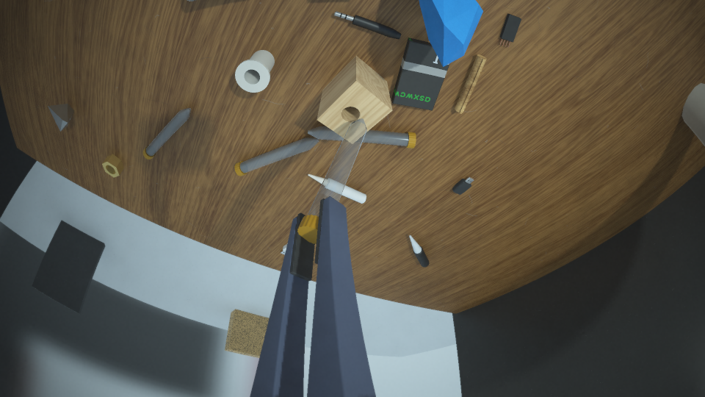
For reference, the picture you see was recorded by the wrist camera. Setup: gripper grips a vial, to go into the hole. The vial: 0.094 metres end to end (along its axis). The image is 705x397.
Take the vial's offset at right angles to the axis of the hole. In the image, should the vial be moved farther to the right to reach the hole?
No
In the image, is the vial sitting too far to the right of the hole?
Yes
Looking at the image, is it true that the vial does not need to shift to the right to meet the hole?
Yes
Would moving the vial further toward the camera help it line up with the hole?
Yes
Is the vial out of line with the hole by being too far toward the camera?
No
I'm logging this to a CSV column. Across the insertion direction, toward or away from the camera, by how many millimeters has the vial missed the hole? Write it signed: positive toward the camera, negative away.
-3.4
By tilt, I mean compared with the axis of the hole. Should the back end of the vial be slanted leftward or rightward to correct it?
It should be slanted rightward.
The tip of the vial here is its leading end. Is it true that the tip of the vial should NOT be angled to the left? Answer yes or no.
no
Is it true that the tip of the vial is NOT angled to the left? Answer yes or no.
yes
